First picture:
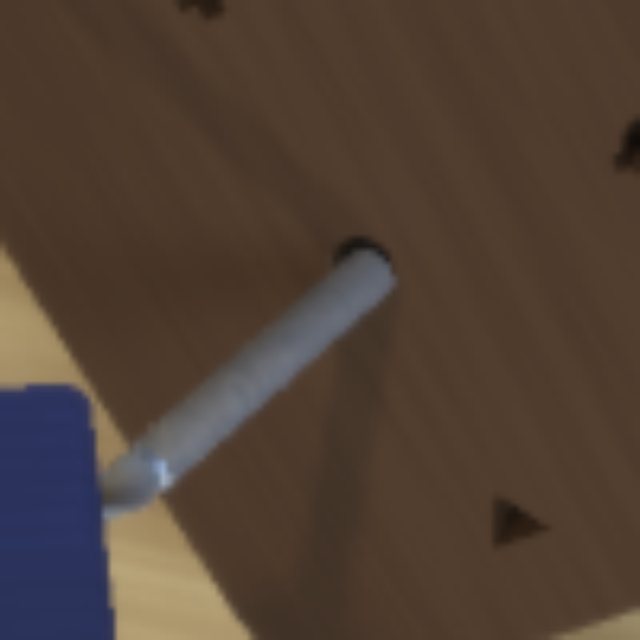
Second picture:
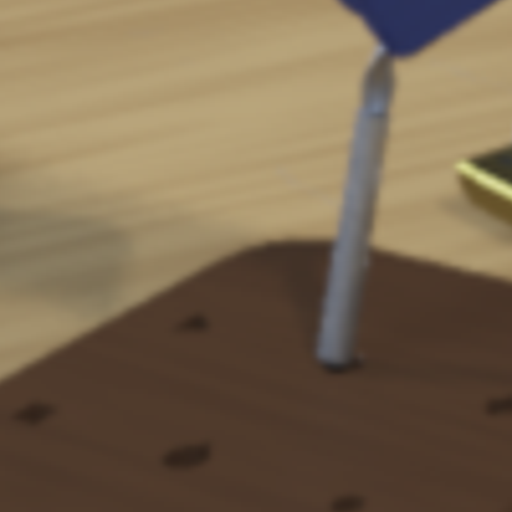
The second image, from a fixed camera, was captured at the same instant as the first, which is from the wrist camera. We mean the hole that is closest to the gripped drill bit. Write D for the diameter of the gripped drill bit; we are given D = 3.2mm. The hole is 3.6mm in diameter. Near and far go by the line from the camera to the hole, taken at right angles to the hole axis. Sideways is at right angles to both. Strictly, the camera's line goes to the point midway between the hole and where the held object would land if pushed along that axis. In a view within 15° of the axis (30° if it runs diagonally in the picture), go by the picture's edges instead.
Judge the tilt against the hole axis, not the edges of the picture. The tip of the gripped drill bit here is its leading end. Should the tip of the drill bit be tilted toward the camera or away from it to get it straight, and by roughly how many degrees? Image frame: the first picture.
Away from the camera, 13°

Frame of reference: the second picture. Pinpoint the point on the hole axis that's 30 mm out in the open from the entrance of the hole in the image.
(296, 60)

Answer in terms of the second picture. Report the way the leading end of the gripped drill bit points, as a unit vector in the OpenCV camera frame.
[-0.17, 0.97, 0.16]

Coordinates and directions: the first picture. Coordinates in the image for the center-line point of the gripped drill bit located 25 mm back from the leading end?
(129, 484)

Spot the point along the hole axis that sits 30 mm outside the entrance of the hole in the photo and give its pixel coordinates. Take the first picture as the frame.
(223, 529)

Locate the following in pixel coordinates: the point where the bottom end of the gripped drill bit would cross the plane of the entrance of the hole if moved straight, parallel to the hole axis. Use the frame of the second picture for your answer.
(335, 366)

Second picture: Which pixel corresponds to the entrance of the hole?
(343, 363)

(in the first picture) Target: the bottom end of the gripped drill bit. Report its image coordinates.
(373, 269)

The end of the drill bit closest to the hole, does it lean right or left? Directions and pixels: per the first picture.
It leans right.

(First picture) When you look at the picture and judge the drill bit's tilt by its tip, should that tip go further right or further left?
The tip should go further left.

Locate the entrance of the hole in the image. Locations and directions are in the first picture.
(362, 266)

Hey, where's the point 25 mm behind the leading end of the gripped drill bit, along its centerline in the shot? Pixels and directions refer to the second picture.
(376, 95)

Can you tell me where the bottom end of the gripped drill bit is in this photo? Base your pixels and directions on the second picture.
(334, 361)

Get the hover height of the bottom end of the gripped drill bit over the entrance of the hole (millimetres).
0.6 mm

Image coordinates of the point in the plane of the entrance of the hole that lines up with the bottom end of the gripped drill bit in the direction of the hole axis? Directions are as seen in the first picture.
(376, 265)

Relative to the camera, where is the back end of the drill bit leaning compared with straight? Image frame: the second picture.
Away from the camera

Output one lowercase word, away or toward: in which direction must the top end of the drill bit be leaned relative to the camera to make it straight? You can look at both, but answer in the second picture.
toward
